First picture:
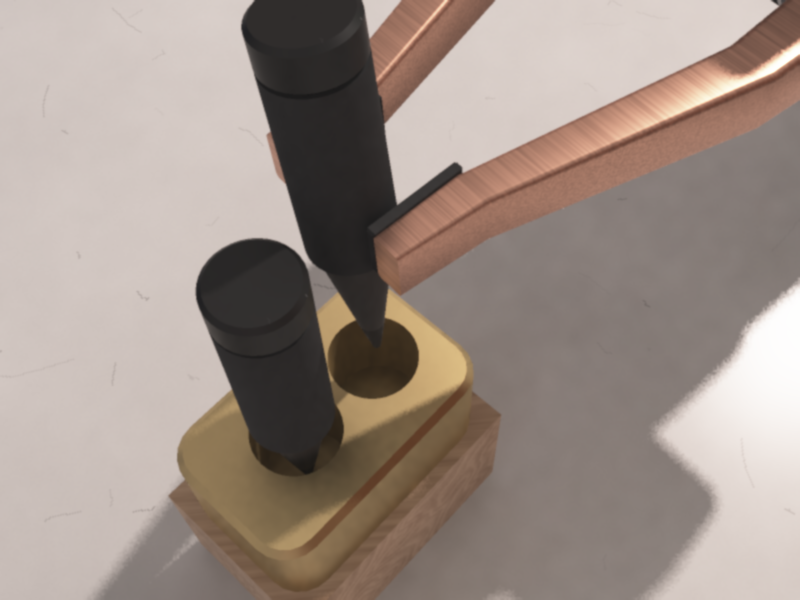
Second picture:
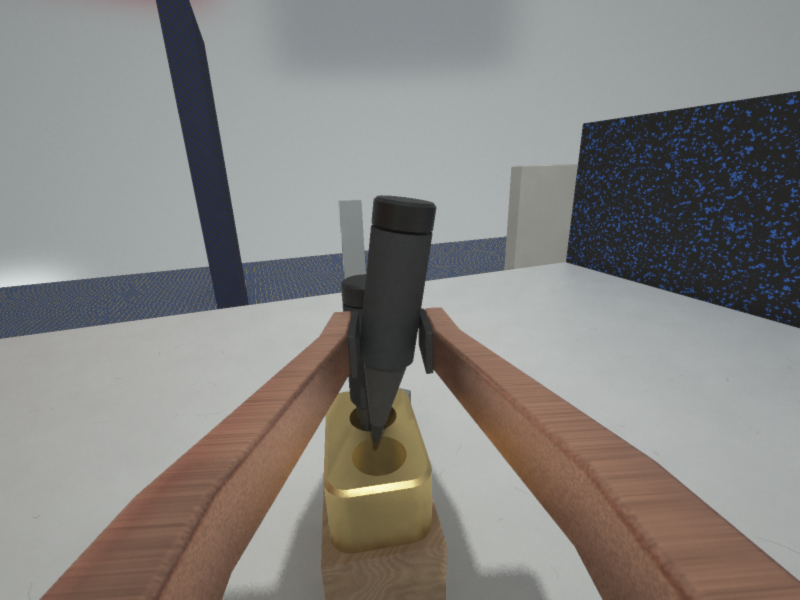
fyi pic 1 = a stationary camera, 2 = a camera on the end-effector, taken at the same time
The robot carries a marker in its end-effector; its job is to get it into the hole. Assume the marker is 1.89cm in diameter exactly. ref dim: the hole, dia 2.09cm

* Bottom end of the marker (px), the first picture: (377, 344)
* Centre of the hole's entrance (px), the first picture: (373, 356)
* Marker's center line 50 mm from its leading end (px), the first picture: (341, 189)
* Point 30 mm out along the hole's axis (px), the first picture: (365, 289)
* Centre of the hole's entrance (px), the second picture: (379, 454)
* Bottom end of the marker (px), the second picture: (375, 441)
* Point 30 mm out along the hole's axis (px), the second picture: (375, 387)
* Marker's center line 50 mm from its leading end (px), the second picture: (390, 319)
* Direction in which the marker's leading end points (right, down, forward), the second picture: [-0.12, 0.93, 0.33]
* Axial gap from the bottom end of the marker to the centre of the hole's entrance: 6.9 mm
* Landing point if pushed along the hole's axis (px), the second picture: (376, 456)
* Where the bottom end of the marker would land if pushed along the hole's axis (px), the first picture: (378, 358)
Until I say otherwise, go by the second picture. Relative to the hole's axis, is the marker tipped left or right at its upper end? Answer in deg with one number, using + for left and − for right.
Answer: -8
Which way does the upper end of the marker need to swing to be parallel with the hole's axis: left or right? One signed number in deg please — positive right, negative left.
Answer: -8
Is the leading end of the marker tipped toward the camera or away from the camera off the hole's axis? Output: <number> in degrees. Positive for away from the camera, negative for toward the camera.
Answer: 1
